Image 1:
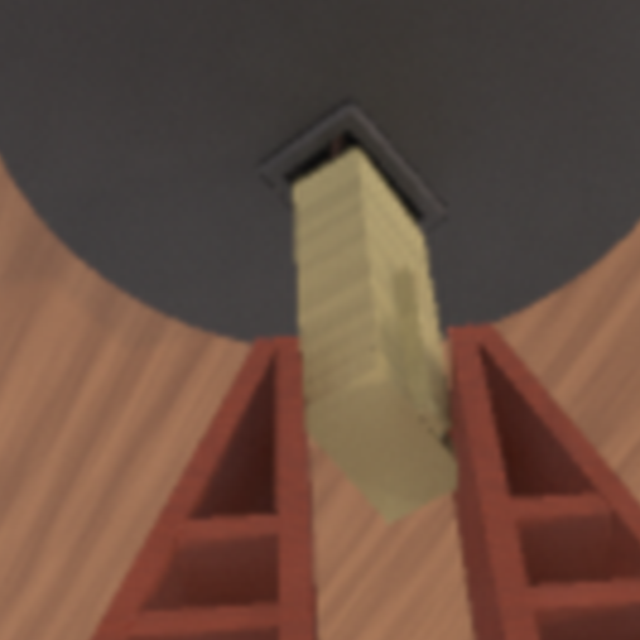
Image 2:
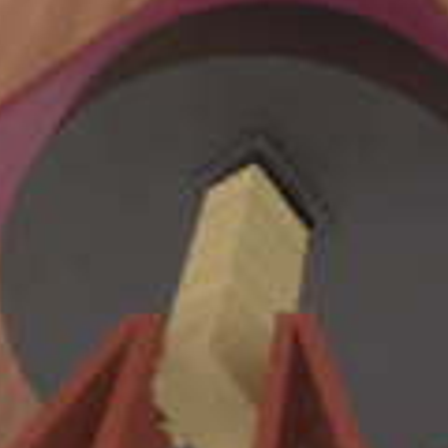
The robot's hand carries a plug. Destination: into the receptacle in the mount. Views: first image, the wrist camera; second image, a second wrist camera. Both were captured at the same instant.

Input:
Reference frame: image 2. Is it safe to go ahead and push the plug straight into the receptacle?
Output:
Not yet. Twist the plug 4 degrees anticlockwise, as seen from its rear end. Then guide it straight in.
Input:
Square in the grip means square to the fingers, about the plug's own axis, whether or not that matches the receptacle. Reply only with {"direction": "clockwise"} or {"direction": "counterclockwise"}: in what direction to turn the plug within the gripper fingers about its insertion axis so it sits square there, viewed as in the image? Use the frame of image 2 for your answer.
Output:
{"direction": "clockwise"}
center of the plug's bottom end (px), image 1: (359, 209)
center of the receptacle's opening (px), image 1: (355, 196)
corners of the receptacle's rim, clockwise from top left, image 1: (281, 175), (348, 127), (426, 216), (360, 261)
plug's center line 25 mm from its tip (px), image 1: (380, 416)
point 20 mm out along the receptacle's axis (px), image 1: (378, 357)
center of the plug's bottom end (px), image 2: (258, 209)
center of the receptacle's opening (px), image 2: (262, 205)
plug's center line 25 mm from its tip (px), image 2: (220, 386)
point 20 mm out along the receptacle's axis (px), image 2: (228, 331)
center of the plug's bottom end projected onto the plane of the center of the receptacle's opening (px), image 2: (260, 202)
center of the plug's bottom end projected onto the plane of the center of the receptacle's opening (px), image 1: (357, 199)
